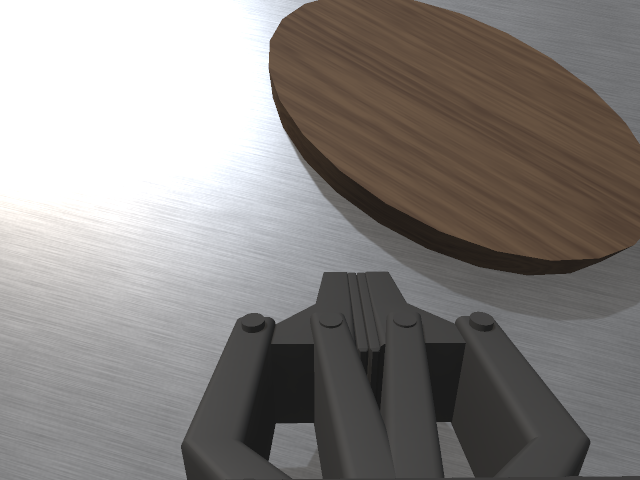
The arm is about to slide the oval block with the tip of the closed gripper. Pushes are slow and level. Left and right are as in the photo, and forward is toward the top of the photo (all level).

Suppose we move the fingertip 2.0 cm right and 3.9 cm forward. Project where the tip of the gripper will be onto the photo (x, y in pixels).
[418, 172]

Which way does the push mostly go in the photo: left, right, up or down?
up

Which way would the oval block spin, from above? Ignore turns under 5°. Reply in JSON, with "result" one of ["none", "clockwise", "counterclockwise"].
{"result": "none"}
